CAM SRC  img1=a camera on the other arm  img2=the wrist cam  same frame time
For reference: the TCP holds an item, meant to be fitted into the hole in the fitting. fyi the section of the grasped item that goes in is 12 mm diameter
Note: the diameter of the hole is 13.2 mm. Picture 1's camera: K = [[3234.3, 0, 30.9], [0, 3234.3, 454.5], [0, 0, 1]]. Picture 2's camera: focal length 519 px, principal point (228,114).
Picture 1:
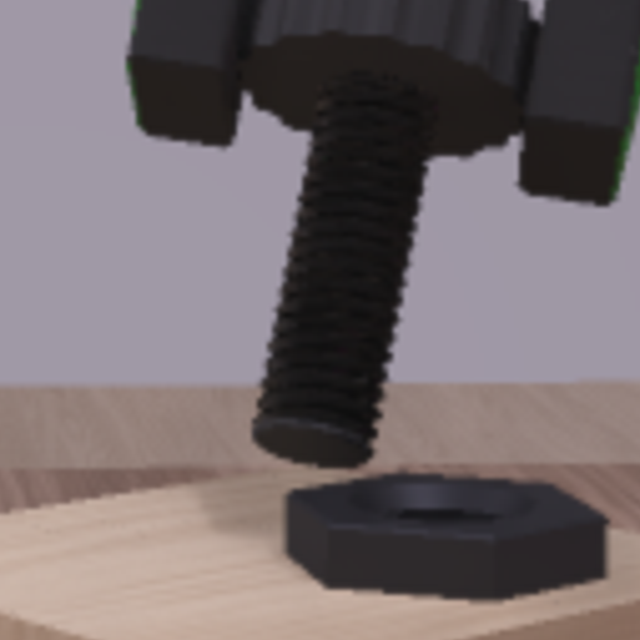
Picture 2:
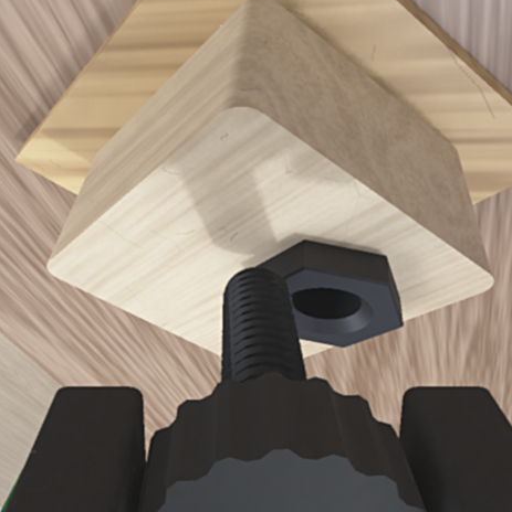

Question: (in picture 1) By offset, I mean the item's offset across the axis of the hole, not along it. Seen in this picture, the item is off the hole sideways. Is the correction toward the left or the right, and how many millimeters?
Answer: Toward the right, 12.3 mm
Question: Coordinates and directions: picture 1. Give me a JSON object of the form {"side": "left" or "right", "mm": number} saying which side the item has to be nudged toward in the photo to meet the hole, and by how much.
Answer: {"side": "right", "mm": 12.3}
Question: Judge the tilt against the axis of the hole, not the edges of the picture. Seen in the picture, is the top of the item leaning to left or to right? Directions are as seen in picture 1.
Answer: right
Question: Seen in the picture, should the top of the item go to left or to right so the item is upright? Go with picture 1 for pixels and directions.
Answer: left
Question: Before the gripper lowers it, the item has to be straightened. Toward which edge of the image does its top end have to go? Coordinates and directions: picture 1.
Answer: Left
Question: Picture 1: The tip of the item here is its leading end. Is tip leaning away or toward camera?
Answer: toward
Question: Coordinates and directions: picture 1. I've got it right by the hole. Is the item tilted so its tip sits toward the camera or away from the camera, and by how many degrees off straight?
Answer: Tip toward the camera, 28°
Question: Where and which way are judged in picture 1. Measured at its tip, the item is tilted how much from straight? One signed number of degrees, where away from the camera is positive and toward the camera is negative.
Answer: -28°
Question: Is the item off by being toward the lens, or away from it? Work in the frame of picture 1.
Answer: Away from the lens, 9.3 mm.
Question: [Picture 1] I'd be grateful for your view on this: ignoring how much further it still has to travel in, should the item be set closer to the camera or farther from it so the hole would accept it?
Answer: closer
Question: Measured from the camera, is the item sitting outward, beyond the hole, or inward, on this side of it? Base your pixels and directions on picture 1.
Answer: Outward
